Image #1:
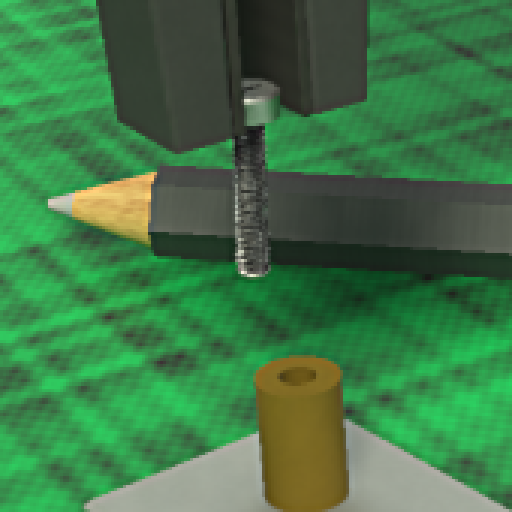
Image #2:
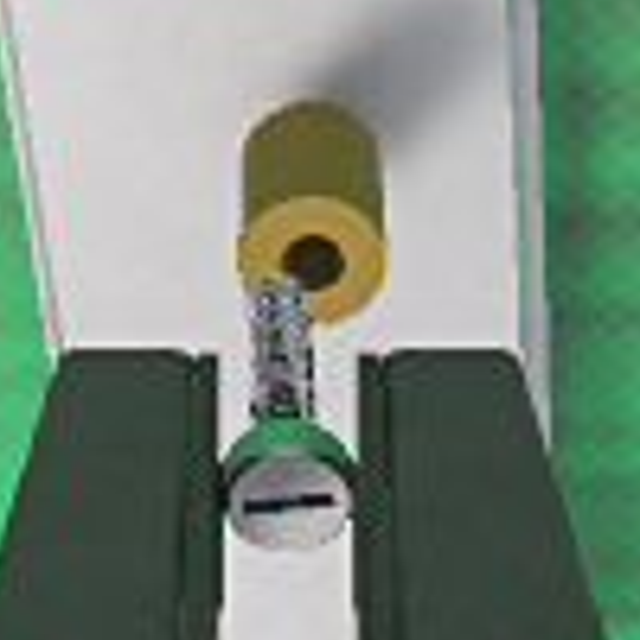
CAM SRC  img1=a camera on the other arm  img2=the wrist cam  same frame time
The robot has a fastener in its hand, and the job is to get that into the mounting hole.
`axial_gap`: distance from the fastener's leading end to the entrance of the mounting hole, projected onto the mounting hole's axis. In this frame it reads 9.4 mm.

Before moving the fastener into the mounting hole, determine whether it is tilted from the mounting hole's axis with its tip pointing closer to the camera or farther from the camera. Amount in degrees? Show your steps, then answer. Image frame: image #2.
If it were straight, the fastener would be seen about 30° from end-on
It's seen about 31° from end-on
Its back end leans 31 - 30 = 1° farther from the camera, so its tip points closer to the camera
Final answer: Closer, 1°
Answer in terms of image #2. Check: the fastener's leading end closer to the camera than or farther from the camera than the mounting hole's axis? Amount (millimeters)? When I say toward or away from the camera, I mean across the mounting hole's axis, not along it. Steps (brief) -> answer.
Image #2: tip at (277, 299), mounting hole at (312, 263)
Image #1: tip at (253, 270), mounting hole at (297, 376)
Let g be the gap along the axis, d the offset away from image #2's camera, and s the offset to the right in image #2
s ≈ -1.7 mm
In image #2 it looks 1.7 mm out along the axis: 0.49 g + 0.87 d + 0.01 s = 1.7
In image #1 it looks 9.3 mm out along the axis: 0.9 g - 0.38 d + 0.22 s = 9.3
Solving: g = 9.4 mm, d = -3.3 mm
Final answer: Closer, 3.3 mm
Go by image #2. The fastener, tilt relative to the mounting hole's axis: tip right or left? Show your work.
Tip at (277, 299)
10 mm back along its center line: (284, 415)
If it were straight, that would be at (277, 410)
The difference has a component of 7.0 px right
At about 22.43 px/mm, that's 7.0 / 22.43 = 0.3 mm
Its back end leans asin(0.3 / 10) = 2° that way, so its tip points left
Final answer: Left
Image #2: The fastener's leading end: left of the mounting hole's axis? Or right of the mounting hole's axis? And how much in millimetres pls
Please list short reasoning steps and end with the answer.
Tip at (277, 299), mounting hole at (312, 263)
Gap along the axis ≈ 9.4 mm
Pushed straight in, it lands at (278, 207)
Its miss has a component of 33.7 px left
Scale that way ≈ 19.61 px/mm
Offset = 33.7 / 19.61 = 1.7 mm
Final answer: Left, 1.7 mm
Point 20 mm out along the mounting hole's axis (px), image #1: (281, 162)
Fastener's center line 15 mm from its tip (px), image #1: (247, 109)
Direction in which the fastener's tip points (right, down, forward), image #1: [0.04, 0.97, 0.22]
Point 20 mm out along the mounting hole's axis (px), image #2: (315, 478)
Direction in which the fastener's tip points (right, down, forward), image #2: [-0.03, -0.60, 0.80]
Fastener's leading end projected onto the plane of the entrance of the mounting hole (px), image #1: (261, 368)
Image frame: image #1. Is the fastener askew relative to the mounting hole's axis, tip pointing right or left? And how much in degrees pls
Left, 2°
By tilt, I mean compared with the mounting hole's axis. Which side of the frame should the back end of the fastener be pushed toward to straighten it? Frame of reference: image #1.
Left
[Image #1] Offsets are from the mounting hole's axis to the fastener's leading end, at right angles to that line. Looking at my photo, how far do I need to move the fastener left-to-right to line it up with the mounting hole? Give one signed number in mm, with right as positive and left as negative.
+3.1 mm
